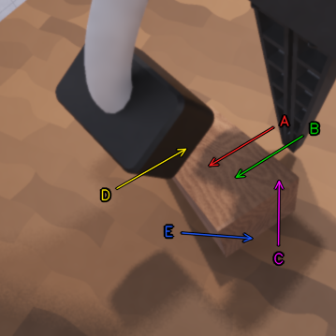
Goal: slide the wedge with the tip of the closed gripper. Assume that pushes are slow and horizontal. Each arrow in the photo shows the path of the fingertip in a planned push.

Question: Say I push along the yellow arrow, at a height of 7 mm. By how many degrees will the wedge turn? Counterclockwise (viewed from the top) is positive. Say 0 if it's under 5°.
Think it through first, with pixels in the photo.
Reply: The push goes from (116, 188) to (185, 149).
In the photo, it goes mostly right.
The center of mass is at (227, 180). Projected to the push's height, it's at (229, 186).
The push's line passes above the center of mass.
Pushing right, above the center of mass, turns it clockwise.
Answer: -20
